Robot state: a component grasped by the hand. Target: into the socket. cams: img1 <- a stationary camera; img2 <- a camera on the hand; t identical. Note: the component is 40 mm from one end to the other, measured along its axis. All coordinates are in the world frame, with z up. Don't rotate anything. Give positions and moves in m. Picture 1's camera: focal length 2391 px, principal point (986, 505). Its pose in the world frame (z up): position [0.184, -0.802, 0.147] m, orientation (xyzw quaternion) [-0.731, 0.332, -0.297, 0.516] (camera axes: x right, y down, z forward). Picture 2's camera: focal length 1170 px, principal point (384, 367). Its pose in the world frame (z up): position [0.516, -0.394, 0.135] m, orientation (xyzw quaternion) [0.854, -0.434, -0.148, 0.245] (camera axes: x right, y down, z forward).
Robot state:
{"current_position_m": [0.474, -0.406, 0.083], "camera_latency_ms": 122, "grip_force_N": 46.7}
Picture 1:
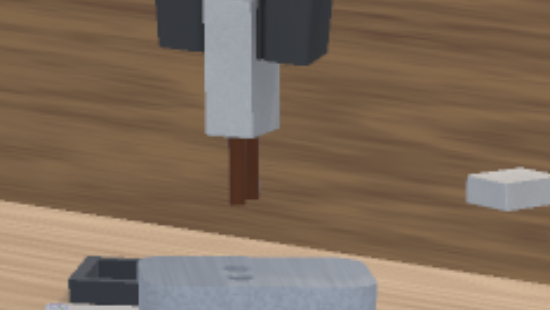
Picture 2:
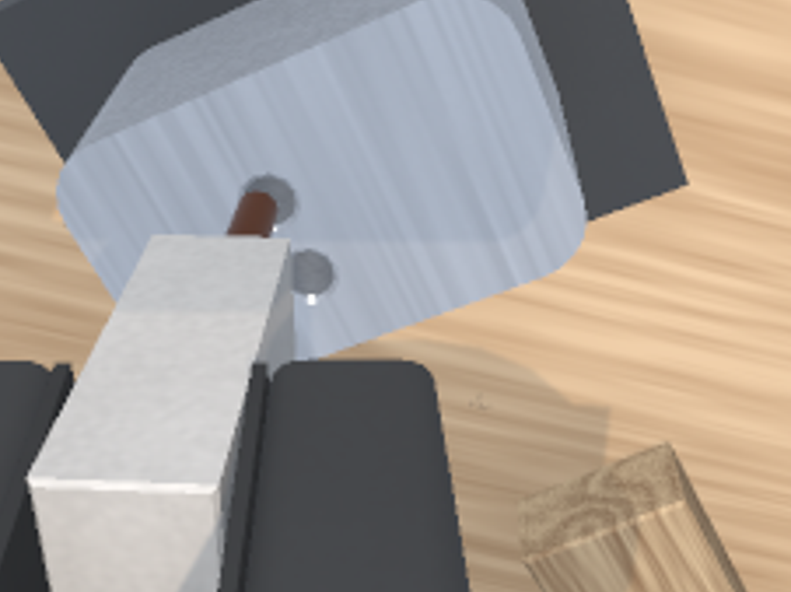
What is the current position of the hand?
[0.474, -0.406, 0.083]

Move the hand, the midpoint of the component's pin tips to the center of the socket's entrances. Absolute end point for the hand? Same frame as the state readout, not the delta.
[0.470, -0.410, 0.070]
